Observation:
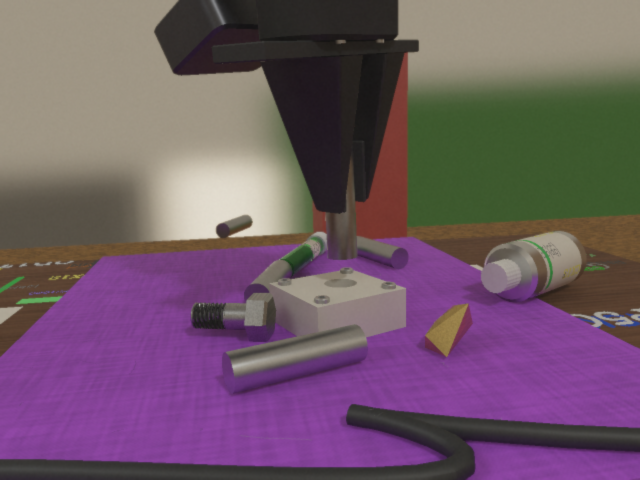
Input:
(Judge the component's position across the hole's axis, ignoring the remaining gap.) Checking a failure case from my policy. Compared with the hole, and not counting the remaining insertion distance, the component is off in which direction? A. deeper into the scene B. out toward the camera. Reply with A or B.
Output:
A

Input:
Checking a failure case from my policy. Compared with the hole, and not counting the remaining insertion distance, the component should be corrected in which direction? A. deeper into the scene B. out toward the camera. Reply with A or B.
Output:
B

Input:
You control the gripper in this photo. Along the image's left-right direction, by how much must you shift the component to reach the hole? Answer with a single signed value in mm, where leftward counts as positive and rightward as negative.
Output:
+1 mm
